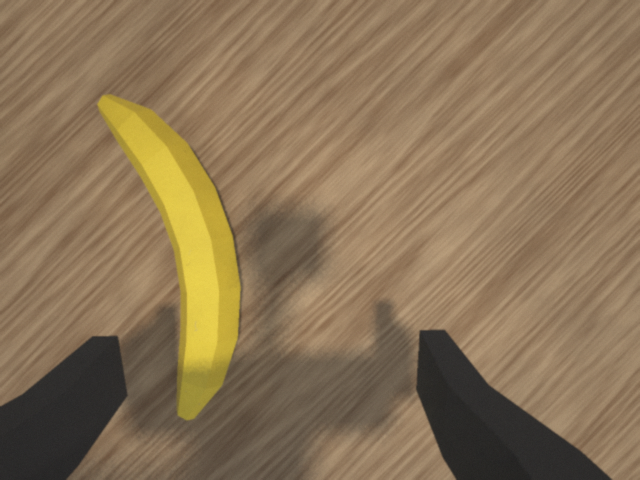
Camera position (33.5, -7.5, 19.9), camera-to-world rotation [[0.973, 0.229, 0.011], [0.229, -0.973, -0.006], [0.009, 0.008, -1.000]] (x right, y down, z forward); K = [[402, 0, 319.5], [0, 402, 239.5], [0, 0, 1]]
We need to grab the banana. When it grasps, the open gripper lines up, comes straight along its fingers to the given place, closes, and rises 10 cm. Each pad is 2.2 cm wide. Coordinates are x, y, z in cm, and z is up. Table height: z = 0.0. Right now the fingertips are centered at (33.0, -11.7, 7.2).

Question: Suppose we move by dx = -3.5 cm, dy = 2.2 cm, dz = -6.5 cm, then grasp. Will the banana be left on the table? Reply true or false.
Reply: false

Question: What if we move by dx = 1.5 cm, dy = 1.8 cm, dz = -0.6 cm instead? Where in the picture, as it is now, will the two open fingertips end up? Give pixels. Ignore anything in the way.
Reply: (187, 318) and (467, 313)

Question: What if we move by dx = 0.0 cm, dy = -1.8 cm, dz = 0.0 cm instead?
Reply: (110, 422) and (404, 416)

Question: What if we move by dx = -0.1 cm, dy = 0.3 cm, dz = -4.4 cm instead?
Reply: (171, 326) and (390, 322)
